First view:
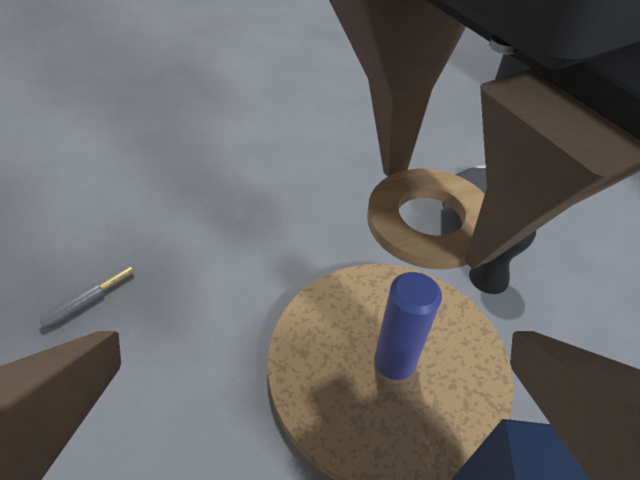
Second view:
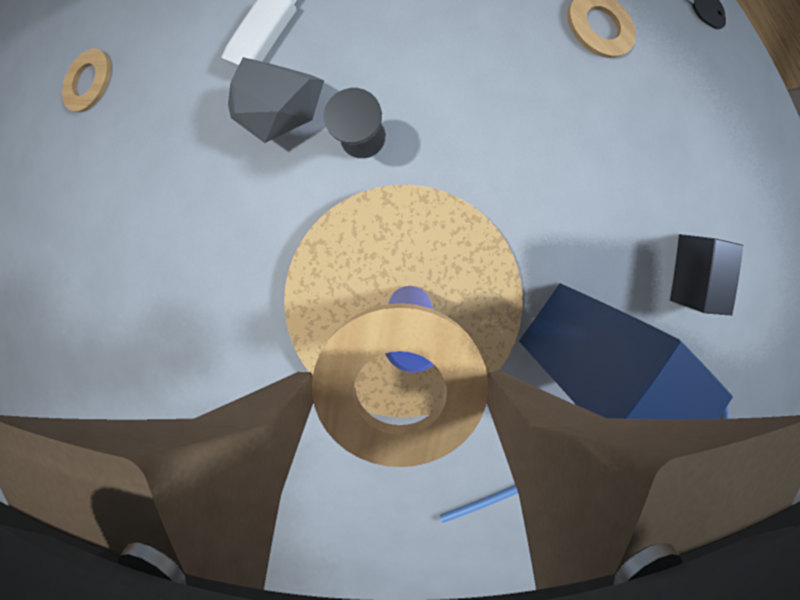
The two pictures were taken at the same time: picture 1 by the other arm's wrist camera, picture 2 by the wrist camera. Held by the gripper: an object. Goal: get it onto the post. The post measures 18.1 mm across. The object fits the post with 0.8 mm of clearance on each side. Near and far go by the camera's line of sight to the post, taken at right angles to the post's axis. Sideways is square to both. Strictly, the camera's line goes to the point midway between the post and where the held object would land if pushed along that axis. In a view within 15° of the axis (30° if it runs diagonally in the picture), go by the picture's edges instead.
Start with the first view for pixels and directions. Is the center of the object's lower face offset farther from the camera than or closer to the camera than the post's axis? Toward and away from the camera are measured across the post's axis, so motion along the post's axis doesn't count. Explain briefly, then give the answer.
The first view: leading end at (429, 220), post at (416, 289)
The second view: leading end at (400, 386), post at (413, 346)
Let g be the gap along the axis, d the offset away from the first view's camera, and s the offset to the right in the first view
s ≈ -2.5 mm
In the first view it looks 20.9 mm out along the axis: 0.6 g + 0.8 d + 0.01 s = 20.9
In the second view it looks 8.5 mm out along the axis: 0.32 g - 0.77 d - 0.55 s = 8.5
Solving: g = 30.4 mm, d = 3.4 mm
So: Farther

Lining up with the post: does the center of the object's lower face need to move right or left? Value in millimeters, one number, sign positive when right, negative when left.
+2.5

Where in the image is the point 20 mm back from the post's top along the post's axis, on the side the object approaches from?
(428, 252)

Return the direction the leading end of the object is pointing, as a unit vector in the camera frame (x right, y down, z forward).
[-0.02, 0.65, 0.76]

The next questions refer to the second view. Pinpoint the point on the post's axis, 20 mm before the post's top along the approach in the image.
(416, 372)

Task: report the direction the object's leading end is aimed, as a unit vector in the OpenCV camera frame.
[0.00, -0.21, 0.98]

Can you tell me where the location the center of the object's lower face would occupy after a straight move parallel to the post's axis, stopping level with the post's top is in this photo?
(400, 343)

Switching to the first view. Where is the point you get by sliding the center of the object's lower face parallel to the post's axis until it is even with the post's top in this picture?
(412, 279)

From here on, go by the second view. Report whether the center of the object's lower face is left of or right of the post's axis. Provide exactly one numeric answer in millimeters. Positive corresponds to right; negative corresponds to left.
-4.0

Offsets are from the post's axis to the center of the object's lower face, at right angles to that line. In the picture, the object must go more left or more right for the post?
More right
